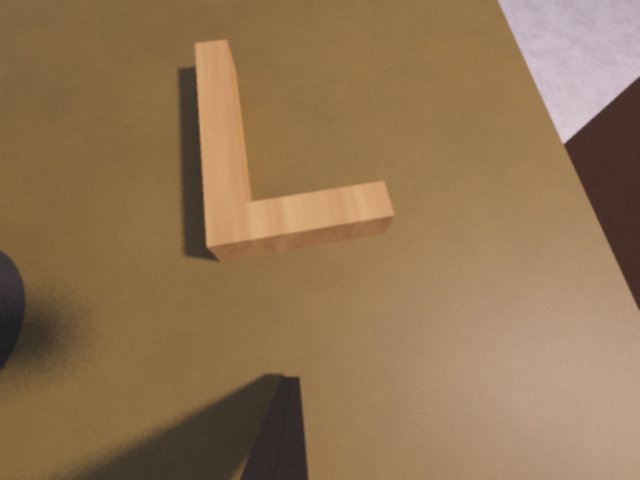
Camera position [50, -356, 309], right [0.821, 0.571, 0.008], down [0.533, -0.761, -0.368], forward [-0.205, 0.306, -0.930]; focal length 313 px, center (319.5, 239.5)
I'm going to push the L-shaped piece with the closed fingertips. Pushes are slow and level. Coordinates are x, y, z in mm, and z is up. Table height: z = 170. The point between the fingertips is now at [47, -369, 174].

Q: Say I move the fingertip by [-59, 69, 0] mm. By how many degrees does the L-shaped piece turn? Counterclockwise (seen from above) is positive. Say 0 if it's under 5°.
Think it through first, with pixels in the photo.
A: The push goes from [291, 386] to [279, 184].
In the photo, it goes mostly up.
The center of mass is at [254, 166]. Projected to the push's height, it's at [256, 172].
The push's line passes right of the center of mass.
Pushing up, right of the center of mass, turns it counterclockwise.
Answer: 7
